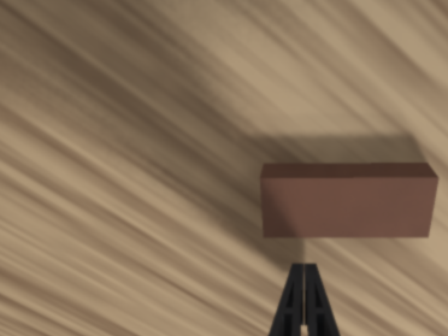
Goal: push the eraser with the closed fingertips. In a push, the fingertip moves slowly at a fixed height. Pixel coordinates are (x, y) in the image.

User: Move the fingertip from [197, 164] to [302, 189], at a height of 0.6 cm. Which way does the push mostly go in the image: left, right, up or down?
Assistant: right

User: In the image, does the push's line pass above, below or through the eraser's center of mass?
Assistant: Through it

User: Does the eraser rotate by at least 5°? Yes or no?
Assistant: No
